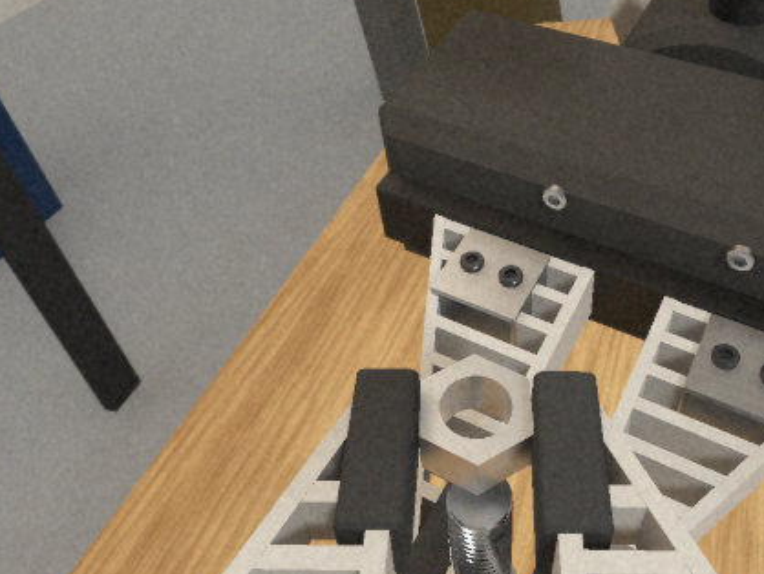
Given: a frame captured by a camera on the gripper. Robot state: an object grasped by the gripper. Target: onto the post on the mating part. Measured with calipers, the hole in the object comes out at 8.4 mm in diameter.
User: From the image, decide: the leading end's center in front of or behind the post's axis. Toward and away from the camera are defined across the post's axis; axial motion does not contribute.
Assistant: behind
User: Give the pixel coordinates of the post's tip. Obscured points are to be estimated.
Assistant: (479, 496)
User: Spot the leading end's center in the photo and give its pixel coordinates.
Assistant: (475, 438)
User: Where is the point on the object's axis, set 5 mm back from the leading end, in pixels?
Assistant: (475, 415)
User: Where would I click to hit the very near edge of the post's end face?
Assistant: (480, 529)
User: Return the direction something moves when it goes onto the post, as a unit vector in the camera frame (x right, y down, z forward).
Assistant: [0.01, 0.75, 0.66]
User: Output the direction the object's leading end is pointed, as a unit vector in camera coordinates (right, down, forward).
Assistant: [-0.02, 0.75, 0.66]
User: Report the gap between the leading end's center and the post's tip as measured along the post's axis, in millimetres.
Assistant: 2 mm
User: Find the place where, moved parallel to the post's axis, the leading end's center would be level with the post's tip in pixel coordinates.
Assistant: (475, 446)
